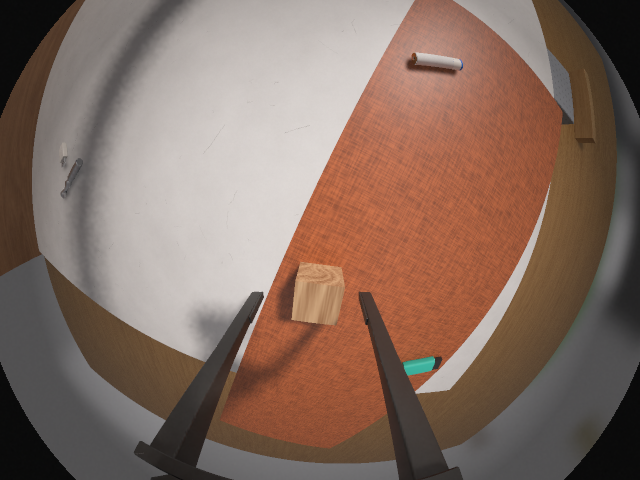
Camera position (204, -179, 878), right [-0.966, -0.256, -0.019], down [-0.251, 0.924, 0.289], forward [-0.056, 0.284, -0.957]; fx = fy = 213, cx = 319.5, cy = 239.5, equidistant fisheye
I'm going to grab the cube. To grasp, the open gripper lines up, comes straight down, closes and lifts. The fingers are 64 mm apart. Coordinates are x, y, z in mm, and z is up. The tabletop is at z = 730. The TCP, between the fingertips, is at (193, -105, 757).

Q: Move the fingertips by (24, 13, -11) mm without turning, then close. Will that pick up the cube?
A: No.

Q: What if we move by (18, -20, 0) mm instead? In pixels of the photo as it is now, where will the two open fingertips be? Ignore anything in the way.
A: (241, 261) and (340, 261)

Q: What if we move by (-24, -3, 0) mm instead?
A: (298, 300) and (391, 297)
